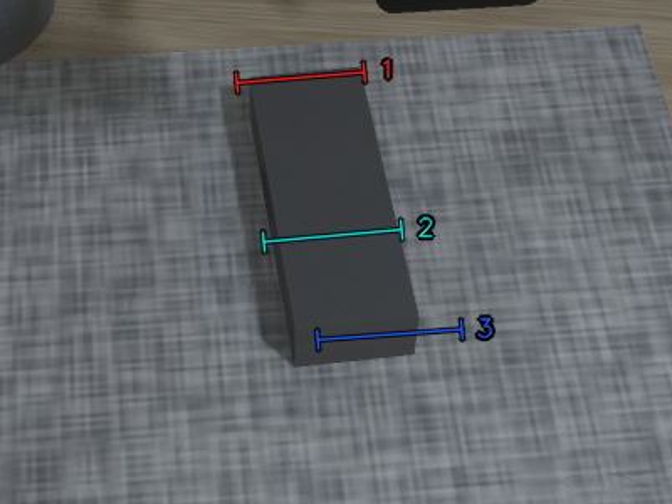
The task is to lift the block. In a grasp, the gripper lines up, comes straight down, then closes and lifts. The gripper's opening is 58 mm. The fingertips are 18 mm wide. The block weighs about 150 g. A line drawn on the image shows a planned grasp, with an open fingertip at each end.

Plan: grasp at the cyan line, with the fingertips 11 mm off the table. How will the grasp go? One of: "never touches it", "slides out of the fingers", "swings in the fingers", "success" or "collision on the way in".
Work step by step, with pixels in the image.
Open fingertips: (263, 241) and (401, 229)
Way in: clear.
The fingers overlap it by 14 mm from their tips.
Width at the pads: 48 mm
Once gripped, the pads press on it head-on.
Weight: about 150 g
Center of mass: (328, 209), 13 mm horizontally from the middle of where it's gripped
The pads can hold that.
Answer: success
